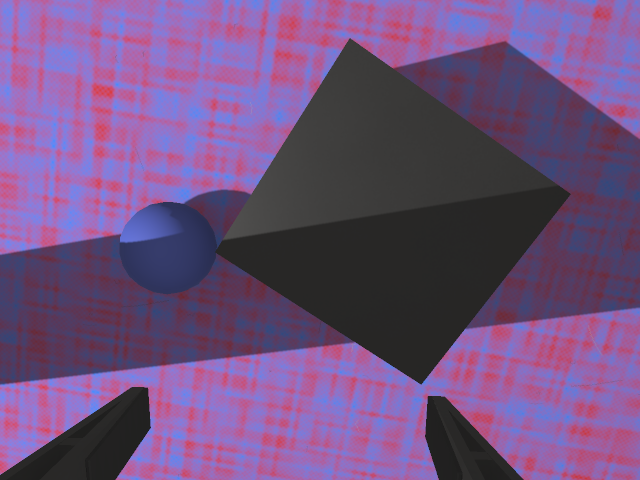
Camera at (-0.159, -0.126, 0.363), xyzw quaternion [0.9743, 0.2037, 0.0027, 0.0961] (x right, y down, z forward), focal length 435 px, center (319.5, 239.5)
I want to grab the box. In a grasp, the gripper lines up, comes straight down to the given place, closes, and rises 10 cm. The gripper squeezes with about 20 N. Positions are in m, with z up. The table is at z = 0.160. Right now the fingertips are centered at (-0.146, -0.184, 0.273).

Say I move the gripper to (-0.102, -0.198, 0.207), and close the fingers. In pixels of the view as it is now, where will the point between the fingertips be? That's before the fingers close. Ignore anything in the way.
(393, 387)

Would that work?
No

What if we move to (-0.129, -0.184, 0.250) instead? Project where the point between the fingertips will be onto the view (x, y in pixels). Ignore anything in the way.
(350, 388)
